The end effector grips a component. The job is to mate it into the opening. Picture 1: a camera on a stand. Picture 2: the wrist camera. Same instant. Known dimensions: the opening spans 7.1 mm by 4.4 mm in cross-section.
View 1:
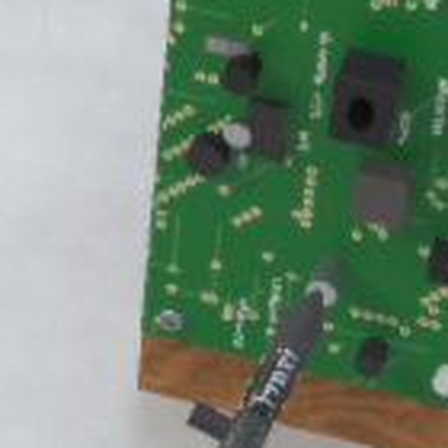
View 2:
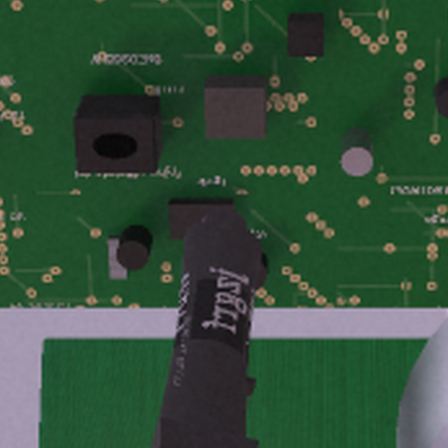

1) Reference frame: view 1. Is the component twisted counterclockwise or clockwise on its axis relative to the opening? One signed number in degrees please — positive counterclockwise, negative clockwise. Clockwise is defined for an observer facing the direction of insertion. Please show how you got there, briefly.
Across its tip, its midline runs from [307, 295] to [321, 303]
Matched to the opening, that would run from [307, 297] to [322, 301]
So it's rolled about 17° clockwise
Final answer: -17
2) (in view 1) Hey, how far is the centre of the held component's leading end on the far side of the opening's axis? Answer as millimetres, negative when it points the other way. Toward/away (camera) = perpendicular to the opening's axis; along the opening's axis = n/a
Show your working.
View 1: tip at [314, 299], opening at [360, 114]
View 2: tip at [226, 215], opening at [115, 145]
Let g be the gap along the axis, d the offset away from view 1's camera, and s the offset to the right in view 1
s ≈ 4.8 mm
In view 1 it looks 29.0 mm out along the axis: 0.61 g + 0.8 d = 29.0
In view 2 it looks 17.7 mm across the axis (right is positive): 1.0 d - 0.09 s = 17.7
Solving: g = 23.8 mm, d = 18.1 mm
Final answer: 18.1
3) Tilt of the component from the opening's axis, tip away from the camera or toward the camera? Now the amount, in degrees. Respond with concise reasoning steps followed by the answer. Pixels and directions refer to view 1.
If it were straight, the component would be seen about 40° from end-on
It's seen about 41° from end-on
Its back end leans 41 - 40 = 1° away from the camera, so its tip points toward the camera
Final answer: 1 degree toward
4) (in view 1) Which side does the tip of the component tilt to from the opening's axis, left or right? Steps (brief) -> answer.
Tip at [314, 299]
30 mm back along its center line: [255, 417]
If it were straight, that would be at [264, 418]
The difference has a component of 8.5 px left
At about 6.73 px/mm, that's 8.5 / 6.73 = 1.3 mm
Its back end leans asin(1.3 / 30) = 2° that way, so its tip points right
Final answer: Right
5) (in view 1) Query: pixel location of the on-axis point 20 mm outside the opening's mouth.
[329, 187]
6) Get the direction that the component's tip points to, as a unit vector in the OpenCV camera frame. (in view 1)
[0.31, -0.48, 0.82]
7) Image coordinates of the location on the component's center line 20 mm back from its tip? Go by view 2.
[217, 294]
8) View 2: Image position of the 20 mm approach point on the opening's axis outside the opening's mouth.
[96, 205]
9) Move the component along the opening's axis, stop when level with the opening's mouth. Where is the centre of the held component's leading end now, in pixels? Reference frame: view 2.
[236, 142]
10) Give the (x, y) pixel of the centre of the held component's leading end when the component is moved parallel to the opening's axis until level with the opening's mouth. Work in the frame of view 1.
[352, 210]
